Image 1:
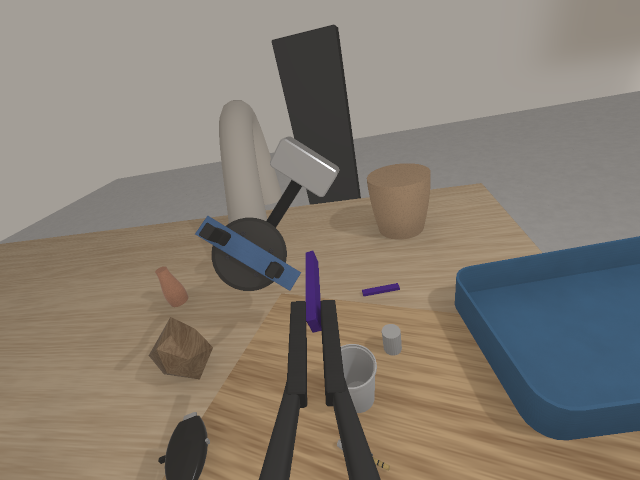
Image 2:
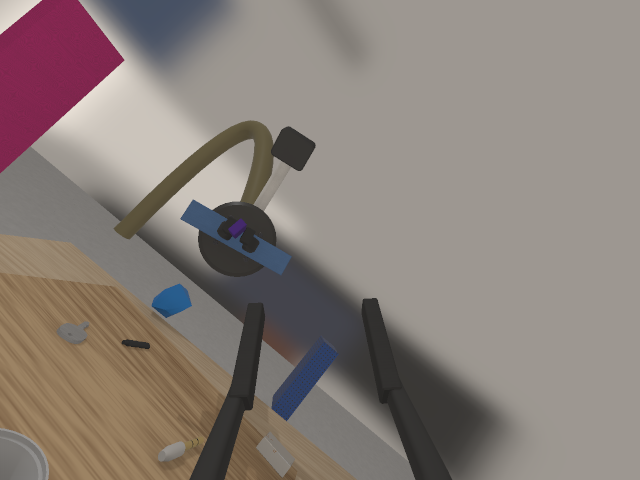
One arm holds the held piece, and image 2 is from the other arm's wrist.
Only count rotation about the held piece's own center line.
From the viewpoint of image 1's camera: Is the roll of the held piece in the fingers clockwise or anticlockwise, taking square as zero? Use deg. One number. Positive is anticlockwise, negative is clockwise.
18
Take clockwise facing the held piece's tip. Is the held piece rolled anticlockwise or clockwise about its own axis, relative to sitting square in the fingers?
clockwise
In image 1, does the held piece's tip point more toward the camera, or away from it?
away
